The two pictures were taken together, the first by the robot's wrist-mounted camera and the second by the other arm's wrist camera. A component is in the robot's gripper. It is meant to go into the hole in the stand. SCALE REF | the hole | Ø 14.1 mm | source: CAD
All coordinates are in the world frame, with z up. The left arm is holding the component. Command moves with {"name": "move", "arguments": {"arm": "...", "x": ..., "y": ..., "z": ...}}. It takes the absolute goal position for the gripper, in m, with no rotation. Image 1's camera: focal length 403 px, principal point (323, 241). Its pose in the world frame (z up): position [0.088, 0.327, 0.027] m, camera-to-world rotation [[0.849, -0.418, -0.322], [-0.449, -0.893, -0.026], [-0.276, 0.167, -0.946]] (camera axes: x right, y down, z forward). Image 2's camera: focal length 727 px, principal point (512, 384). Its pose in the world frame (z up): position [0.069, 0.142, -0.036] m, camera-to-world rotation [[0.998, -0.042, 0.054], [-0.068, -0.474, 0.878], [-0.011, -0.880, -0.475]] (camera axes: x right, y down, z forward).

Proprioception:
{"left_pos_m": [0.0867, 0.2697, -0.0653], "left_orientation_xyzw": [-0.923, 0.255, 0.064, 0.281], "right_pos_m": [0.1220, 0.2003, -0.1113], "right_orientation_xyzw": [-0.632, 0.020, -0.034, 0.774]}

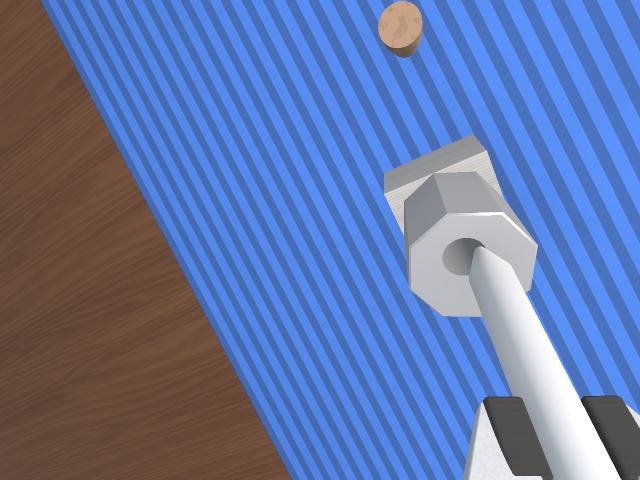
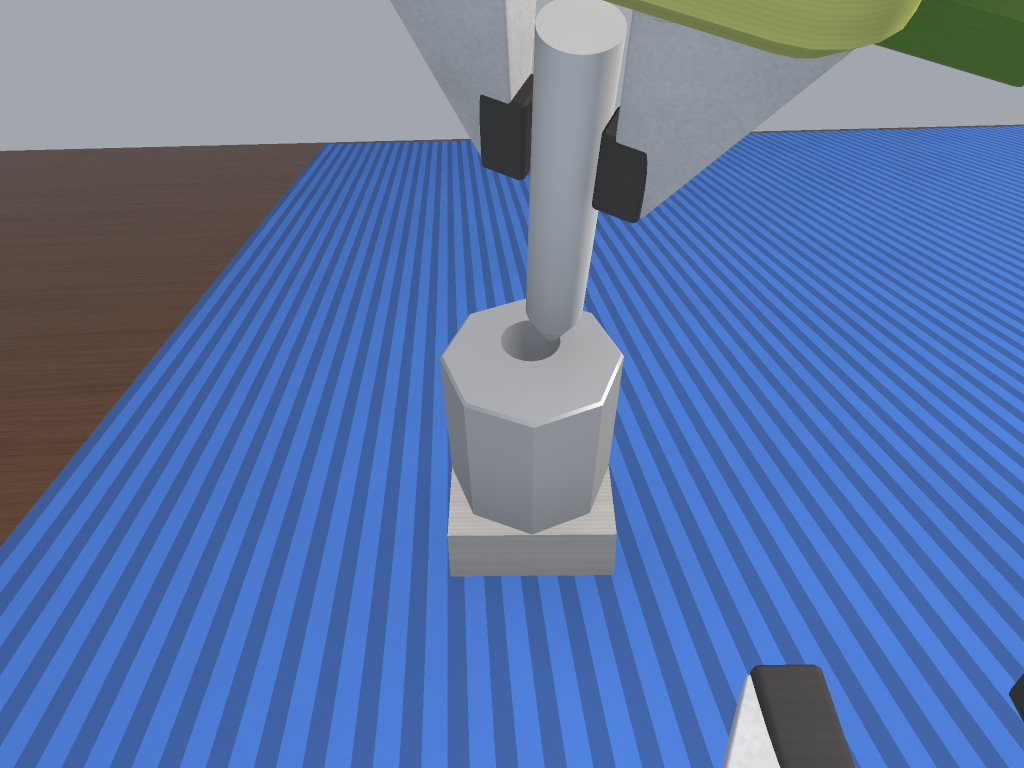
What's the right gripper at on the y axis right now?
0.2003
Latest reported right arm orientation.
[-0.632, 0.020, -0.034, 0.774]
